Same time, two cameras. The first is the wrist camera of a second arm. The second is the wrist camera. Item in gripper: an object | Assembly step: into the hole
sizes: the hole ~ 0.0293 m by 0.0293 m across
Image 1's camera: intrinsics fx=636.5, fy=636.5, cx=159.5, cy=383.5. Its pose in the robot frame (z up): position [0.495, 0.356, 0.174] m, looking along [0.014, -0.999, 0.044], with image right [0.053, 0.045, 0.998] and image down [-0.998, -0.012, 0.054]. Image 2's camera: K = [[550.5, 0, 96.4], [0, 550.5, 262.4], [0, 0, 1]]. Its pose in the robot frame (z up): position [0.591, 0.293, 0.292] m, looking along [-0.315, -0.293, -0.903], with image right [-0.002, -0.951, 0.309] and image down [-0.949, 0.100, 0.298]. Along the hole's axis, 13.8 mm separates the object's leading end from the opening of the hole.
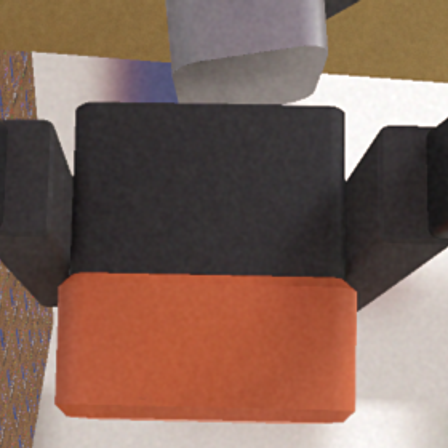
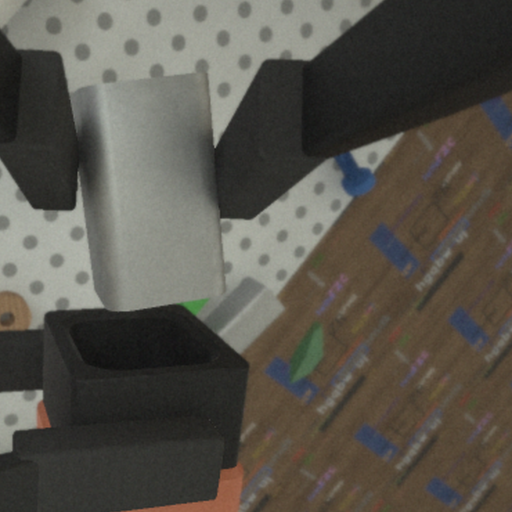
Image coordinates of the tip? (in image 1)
(248, 84)

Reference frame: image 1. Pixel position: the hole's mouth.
(203, 159)

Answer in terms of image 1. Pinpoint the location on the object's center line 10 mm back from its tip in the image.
(243, 24)

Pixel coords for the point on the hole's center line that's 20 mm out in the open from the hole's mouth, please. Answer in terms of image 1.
(206, 46)

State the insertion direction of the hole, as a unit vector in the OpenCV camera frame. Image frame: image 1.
[-0.02, 1.00, -0.07]

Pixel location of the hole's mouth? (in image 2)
(137, 335)

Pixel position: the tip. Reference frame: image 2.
(156, 289)

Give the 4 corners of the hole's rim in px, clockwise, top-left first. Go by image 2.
(64, 316), (172, 310), (224, 358), (92, 369)

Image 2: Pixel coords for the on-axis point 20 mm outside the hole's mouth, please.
(143, 252)

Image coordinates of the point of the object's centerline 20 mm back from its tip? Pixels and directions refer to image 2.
(146, 196)

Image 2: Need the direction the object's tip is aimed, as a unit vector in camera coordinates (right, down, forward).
[0.13, 0.97, 0.20]

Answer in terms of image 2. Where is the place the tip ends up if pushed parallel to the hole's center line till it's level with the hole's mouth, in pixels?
(152, 348)

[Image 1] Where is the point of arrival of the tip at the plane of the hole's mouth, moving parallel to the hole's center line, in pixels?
(246, 162)

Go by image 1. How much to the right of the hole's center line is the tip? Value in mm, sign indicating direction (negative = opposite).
7.3

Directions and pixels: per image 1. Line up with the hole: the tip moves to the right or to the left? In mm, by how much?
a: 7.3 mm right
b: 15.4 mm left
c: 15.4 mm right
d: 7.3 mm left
d

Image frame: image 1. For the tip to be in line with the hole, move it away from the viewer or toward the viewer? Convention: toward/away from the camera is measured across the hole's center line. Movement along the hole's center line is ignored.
Toward

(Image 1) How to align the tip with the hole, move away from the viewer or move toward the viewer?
Toward

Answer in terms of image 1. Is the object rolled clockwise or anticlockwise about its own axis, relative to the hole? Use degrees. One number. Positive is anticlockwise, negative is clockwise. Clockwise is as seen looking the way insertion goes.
-6

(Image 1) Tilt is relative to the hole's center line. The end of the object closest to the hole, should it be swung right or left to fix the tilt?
It should be swung left.

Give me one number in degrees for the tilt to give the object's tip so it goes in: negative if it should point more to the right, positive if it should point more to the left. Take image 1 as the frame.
+6°

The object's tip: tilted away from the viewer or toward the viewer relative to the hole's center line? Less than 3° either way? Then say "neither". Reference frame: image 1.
Away

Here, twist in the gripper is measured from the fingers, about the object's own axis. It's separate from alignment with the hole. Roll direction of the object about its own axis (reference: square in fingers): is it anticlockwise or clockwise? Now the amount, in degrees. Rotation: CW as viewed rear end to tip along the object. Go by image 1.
11° anticlockwise
